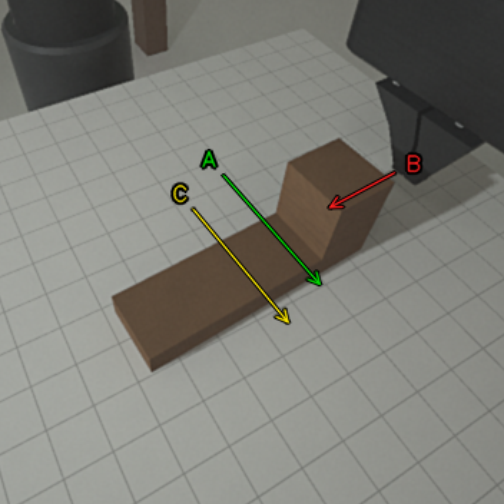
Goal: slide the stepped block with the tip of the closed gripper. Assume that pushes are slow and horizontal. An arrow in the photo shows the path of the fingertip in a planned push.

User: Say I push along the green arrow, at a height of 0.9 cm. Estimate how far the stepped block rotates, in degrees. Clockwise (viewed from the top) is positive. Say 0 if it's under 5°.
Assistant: 51
